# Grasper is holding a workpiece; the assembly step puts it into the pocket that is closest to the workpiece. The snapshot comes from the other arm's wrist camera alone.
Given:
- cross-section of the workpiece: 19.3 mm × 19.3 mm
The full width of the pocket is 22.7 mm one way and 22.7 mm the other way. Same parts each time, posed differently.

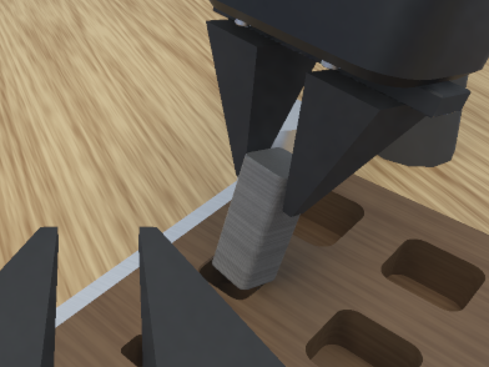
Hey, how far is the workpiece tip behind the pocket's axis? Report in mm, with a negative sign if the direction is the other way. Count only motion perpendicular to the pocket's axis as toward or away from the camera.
-1.5

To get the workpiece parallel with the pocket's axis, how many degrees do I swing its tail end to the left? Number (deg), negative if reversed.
6
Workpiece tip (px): [242, 271]
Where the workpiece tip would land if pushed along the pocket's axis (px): [241, 276]

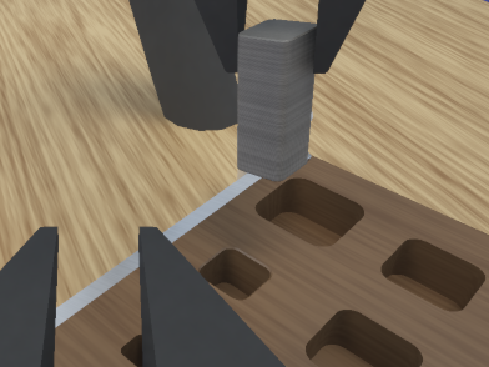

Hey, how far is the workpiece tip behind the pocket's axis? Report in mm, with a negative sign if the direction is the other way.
14.8

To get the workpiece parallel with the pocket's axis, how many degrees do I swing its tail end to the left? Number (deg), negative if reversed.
-8
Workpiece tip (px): [271, 165]
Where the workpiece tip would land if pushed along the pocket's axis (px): [253, 250]
